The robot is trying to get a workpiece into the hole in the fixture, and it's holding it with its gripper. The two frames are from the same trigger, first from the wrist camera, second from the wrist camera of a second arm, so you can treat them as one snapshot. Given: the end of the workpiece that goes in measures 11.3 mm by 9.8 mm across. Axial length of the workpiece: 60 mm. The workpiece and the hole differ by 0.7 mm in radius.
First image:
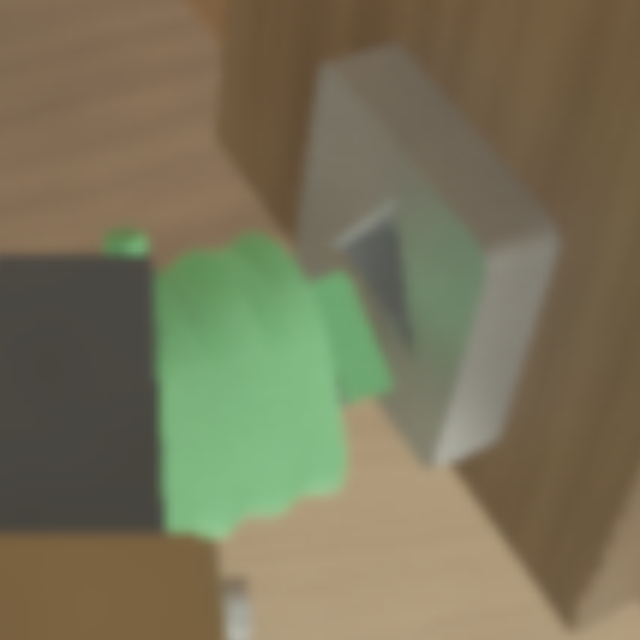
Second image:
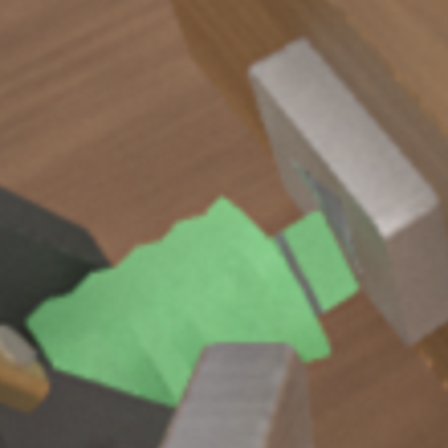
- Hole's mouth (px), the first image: (378, 271)
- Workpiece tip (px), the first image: (357, 337)
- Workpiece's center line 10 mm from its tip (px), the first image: (261, 373)
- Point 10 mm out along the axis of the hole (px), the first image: (282, 305)
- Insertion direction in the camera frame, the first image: [0.91, -0.27, 0.31]
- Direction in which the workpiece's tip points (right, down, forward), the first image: [0.91, -0.27, 0.31]
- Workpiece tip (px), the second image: (329, 241)
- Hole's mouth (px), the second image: (329, 209)
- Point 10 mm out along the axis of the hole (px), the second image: (256, 254)
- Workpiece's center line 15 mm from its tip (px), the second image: (215, 311)
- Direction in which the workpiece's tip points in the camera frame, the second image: [0.80, -0.50, 0.33]
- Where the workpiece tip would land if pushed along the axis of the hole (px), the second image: (350, 228)
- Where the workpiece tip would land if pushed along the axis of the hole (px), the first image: (384, 327)
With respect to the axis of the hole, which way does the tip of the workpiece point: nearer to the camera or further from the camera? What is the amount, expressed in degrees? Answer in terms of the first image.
0°
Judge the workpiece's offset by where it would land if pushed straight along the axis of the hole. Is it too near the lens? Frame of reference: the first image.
No
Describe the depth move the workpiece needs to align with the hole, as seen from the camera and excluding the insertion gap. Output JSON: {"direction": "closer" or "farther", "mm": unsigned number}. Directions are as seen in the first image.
{"direction": "closer", "mm": 2.8}
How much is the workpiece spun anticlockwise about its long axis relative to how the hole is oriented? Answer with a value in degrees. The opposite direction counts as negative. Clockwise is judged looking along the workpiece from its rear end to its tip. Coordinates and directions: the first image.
+32
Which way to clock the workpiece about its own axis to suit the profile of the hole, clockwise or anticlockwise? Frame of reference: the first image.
Clockwise
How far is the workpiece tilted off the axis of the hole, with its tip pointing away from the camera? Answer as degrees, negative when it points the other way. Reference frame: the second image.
0
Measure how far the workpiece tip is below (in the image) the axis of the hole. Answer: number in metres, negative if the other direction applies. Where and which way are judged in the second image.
+0.0031
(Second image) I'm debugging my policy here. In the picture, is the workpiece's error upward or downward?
Downward
